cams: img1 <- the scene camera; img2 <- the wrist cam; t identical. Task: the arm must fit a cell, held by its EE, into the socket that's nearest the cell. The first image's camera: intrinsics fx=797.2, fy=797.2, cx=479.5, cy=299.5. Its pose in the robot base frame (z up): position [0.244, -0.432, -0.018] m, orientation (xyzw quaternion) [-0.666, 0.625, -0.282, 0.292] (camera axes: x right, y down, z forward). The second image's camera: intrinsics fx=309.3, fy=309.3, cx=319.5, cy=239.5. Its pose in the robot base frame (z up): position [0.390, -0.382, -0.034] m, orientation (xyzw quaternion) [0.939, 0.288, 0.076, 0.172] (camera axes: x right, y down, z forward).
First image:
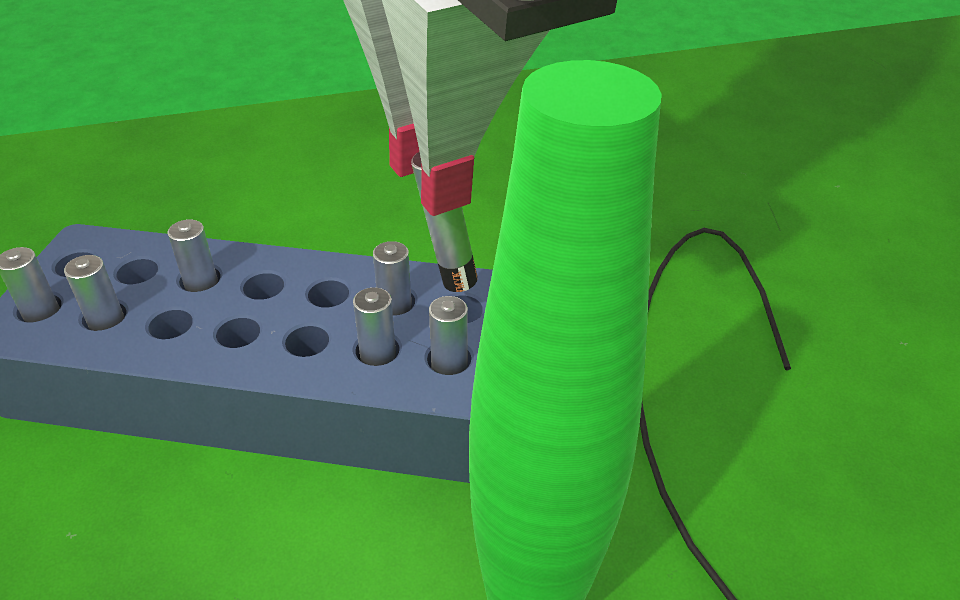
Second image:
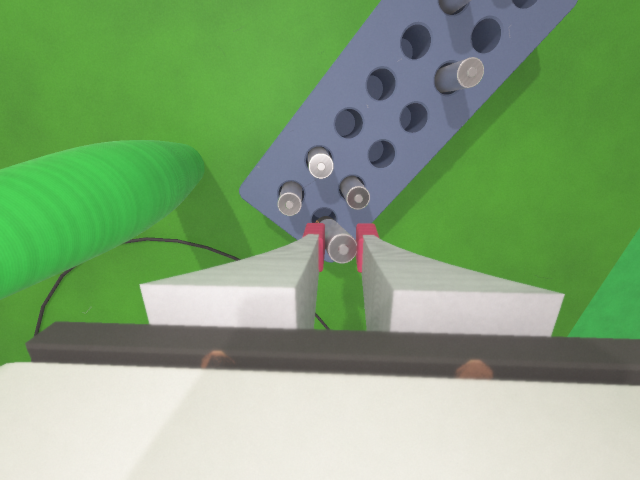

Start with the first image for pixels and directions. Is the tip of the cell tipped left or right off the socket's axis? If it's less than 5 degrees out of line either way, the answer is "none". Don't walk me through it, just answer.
Right
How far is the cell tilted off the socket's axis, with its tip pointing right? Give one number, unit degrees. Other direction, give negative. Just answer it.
10
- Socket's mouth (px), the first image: (461, 307)
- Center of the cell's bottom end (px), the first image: (460, 281)
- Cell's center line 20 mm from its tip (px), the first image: (447, 228)
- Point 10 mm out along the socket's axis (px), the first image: (461, 282)
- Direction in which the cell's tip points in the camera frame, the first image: [0.16, 0.72, 0.67]
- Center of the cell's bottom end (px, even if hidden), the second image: (325, 226)
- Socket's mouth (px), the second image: (324, 220)
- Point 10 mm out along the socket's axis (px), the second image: (325, 227)
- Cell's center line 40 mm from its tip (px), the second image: (340, 246)
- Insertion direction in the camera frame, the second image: [-0.04, -0.37, 0.93]
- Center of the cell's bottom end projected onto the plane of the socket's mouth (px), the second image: (324, 219)
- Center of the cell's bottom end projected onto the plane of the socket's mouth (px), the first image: (460, 307)
